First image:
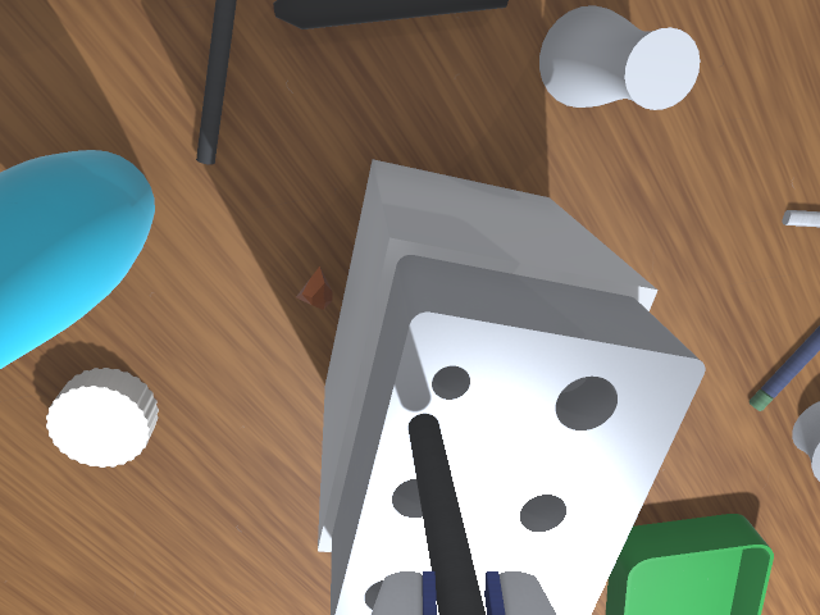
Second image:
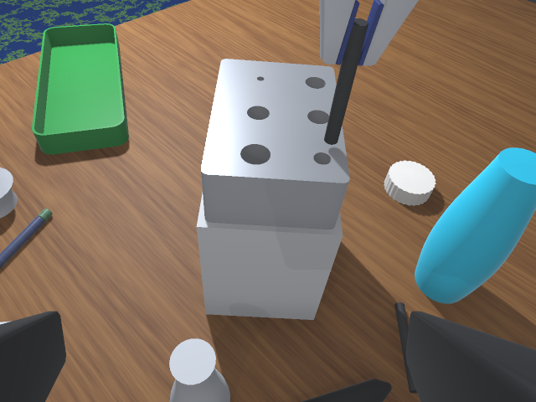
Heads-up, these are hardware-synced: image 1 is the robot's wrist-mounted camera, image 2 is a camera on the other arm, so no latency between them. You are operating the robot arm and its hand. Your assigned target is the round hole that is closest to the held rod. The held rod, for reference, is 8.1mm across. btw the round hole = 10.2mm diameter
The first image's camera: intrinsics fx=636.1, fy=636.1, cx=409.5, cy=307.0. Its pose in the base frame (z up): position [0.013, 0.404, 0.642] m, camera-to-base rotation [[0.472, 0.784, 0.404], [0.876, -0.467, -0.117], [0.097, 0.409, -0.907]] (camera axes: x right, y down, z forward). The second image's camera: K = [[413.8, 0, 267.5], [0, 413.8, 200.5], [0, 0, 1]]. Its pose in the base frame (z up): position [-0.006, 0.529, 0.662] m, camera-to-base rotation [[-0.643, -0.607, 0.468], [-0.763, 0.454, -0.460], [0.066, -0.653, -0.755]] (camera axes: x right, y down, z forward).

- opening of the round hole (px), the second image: (322, 158)
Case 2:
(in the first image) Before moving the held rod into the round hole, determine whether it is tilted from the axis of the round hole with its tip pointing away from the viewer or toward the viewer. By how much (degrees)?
away, 1°
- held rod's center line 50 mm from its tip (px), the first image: (454, 577)
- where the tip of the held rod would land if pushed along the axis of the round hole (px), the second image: (329, 145)
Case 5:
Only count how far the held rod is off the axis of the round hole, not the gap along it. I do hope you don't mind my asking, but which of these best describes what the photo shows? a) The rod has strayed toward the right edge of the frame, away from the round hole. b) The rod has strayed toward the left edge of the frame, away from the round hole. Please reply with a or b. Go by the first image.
b
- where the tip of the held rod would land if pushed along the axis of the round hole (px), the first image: (421, 417)
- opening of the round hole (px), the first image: (451, 382)
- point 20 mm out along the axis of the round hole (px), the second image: (328, 131)
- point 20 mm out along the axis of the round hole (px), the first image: (464, 427)
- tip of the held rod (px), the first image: (423, 425)
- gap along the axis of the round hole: 4.1 mm
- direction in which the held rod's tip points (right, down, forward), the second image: [-0.07, 0.64, 0.76]
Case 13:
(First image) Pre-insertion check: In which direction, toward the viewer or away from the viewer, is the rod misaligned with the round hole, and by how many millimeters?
Away from the viewer, 8.1 mm
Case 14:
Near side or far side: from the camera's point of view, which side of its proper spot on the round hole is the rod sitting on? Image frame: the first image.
Far side
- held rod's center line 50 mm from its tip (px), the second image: (349, 63)
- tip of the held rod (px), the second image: (330, 140)
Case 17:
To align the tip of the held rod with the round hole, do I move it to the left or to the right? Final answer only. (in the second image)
left
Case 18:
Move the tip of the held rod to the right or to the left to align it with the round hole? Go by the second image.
left
